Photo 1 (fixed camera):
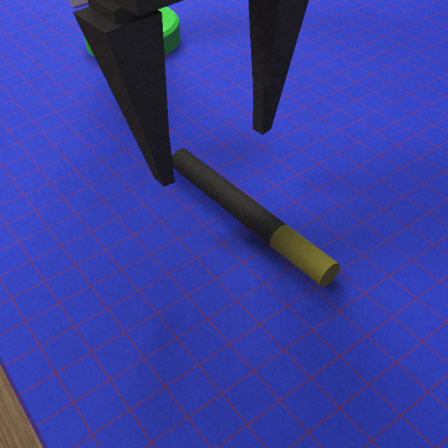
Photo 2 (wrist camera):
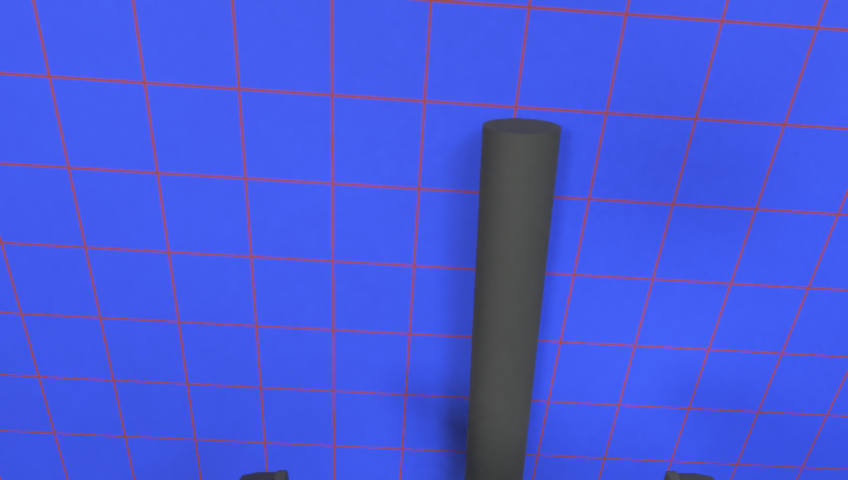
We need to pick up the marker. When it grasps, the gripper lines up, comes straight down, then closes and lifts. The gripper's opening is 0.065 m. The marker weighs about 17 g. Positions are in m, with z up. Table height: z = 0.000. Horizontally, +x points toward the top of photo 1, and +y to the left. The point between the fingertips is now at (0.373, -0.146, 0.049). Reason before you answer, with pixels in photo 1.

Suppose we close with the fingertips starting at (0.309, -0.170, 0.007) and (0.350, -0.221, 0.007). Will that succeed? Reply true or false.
Open fingertips: (261, 286) and (341, 231)
Their height above the table: 0.007 m
Way in: clear.
The fingers overlap it by 0.010 m from their tips.
Width at the pads: 0.015 m
Once gripped, the pads press on it head-on.
Weight: about 17 g
Center of mass: (246, 210), 0.050 m horizontally from the middle of where it's gripped
The pads can hold that.
Answer: true
